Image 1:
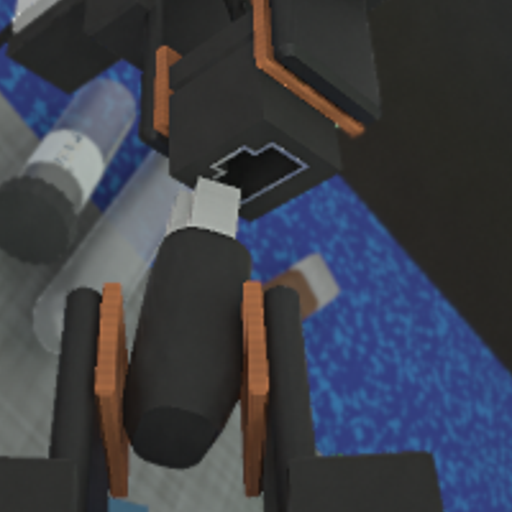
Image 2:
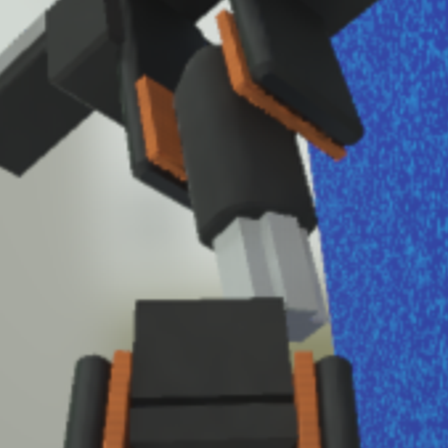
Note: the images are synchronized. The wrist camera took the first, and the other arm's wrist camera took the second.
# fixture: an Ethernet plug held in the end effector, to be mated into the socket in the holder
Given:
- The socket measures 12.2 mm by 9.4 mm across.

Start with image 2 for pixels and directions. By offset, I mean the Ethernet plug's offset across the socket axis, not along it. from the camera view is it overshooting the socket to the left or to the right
to the right
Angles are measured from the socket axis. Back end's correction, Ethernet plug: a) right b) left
a
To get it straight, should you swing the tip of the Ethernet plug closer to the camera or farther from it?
closer
